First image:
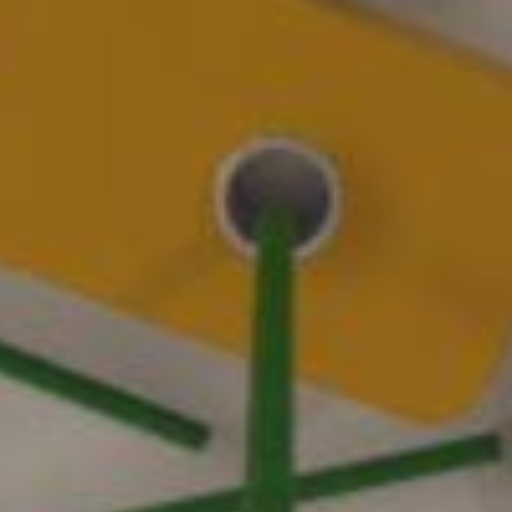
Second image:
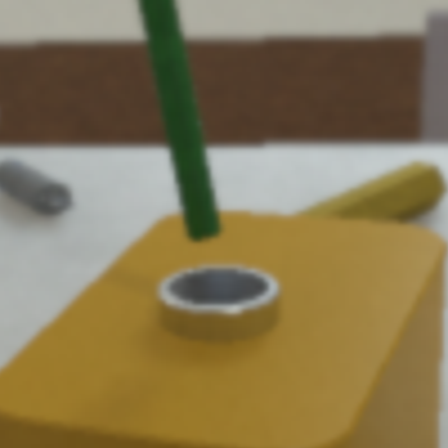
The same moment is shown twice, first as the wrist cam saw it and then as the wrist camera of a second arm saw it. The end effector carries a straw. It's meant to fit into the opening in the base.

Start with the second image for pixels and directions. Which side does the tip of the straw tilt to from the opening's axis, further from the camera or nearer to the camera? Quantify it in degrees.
further, 2°
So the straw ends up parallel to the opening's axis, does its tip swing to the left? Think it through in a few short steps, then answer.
Tip at [204, 233]
30 mm back along its center line: [164, 40]
If it were straight, that would be at [199, 34]
The difference has a component of 35.0 px to the left
At about 7.08 px/mm, that's 35.0 / 7.08 = 4.9 mm
Its tail end leans asin(4.9 / 30) = 9° that way, so its tip points to the right
So: yes
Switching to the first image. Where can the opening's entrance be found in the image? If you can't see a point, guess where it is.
[277, 201]
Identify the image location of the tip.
[275, 225]
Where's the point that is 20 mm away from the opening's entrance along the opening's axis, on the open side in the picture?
[273, 226]
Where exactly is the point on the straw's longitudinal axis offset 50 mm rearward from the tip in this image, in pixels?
[271, 373]
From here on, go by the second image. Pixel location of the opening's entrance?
[218, 286]
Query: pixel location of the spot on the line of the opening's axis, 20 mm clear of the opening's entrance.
[216, 159]
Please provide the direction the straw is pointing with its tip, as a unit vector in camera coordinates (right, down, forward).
[0.23, 0.89, 0.39]
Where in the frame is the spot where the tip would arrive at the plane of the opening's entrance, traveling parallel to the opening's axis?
[205, 287]
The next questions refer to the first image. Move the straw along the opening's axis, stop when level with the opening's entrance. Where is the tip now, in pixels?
[277, 214]
